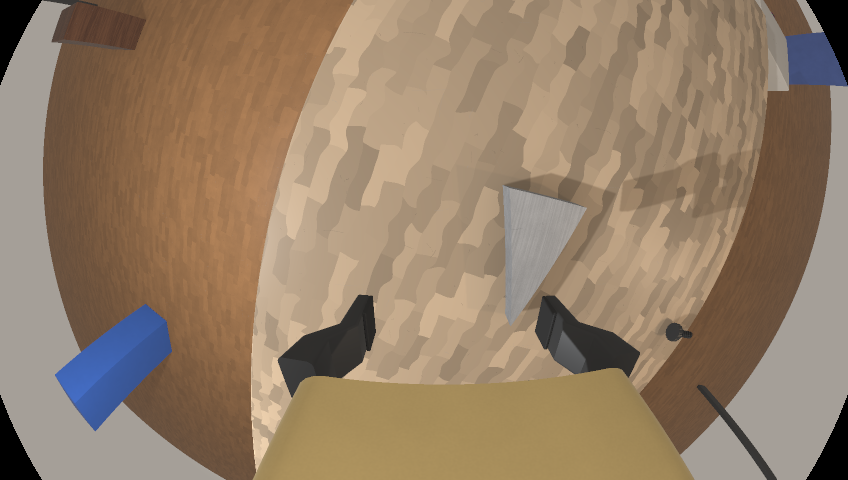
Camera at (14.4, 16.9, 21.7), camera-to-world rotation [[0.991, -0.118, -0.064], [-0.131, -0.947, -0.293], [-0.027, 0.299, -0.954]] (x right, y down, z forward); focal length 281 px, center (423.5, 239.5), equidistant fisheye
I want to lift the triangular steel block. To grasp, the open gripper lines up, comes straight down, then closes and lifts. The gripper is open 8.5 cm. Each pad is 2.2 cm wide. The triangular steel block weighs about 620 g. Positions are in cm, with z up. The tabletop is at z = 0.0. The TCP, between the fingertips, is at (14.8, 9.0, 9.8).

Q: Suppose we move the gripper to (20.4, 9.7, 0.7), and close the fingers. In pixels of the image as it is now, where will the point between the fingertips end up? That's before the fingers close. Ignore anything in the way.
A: (517, 237)

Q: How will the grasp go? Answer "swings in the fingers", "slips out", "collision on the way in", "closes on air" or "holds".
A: collision on the way in

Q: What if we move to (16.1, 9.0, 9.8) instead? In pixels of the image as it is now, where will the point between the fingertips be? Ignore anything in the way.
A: (484, 313)

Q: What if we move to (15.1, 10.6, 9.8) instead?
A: (463, 287)

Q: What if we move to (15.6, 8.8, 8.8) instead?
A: (473, 306)

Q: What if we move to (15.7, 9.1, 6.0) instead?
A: (468, 279)

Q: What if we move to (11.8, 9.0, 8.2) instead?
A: (403, 306)

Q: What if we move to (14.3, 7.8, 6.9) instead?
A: (449, 308)

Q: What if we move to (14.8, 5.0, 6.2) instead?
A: (458, 336)

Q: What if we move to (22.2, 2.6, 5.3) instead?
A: (553, 338)
